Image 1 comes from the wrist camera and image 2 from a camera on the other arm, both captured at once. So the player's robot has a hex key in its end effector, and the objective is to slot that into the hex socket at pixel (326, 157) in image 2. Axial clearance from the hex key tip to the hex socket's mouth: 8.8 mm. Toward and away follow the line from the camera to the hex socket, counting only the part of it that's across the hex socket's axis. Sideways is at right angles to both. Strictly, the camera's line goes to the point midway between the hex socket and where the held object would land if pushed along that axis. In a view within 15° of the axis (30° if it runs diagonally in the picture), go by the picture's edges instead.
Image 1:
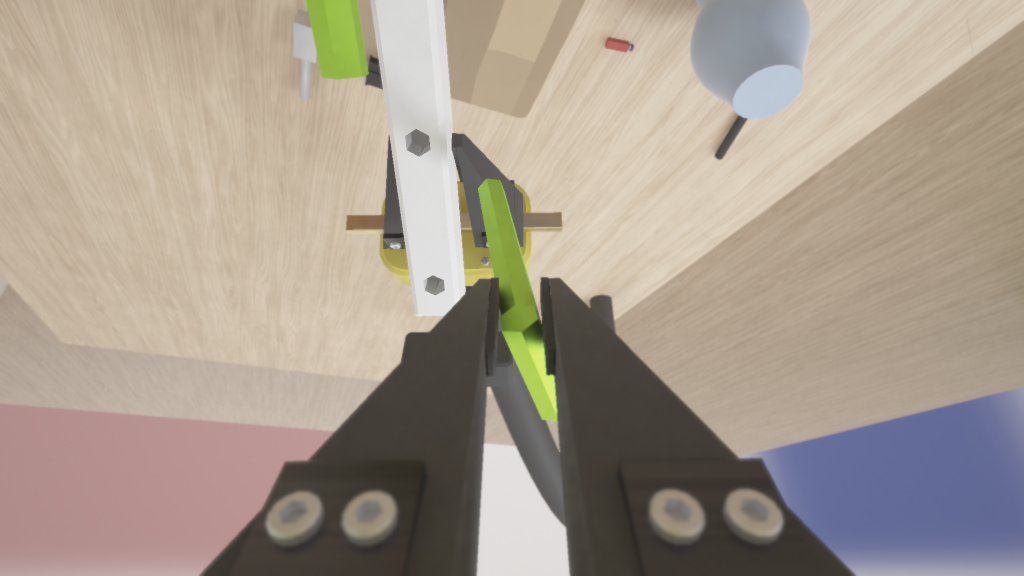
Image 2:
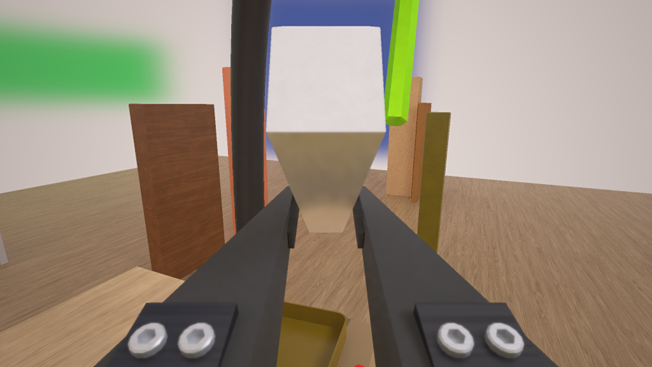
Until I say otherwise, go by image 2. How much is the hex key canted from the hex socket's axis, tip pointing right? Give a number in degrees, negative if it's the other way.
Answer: -8
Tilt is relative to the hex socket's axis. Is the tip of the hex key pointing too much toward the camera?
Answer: No
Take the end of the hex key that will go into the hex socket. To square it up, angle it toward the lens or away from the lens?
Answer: Toward the lens
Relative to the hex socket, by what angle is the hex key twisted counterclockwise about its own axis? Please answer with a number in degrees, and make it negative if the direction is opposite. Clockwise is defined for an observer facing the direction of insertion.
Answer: 17
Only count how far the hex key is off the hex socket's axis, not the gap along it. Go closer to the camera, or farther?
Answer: Farther.
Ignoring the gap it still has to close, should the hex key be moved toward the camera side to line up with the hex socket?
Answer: No
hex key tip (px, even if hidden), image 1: [491, 189]
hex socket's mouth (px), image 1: [417, 143]
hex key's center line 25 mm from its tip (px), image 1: [498, 222]
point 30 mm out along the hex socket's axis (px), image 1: [401, 169]
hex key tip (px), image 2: [394, 122]
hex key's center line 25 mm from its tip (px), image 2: [400, 63]
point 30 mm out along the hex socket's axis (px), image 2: [326, 93]
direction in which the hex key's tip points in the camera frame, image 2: [-0.14, 0.97, -0.19]
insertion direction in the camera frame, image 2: [0.00, 0.96, -0.27]
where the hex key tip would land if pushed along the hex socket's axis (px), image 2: [395, 143]
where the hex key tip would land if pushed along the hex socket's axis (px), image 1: [492, 181]
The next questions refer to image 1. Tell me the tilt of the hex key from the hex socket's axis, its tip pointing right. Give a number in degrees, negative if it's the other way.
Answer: -9
